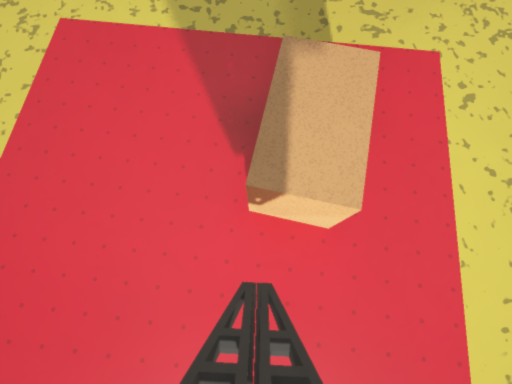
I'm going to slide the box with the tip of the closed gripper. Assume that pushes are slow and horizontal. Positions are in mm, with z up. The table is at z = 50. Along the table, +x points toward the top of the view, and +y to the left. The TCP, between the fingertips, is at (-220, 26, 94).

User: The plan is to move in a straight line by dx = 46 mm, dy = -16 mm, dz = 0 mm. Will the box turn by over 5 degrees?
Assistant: No.

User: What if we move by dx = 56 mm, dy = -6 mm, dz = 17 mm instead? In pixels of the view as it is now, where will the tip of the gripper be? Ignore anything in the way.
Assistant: (271, 149)
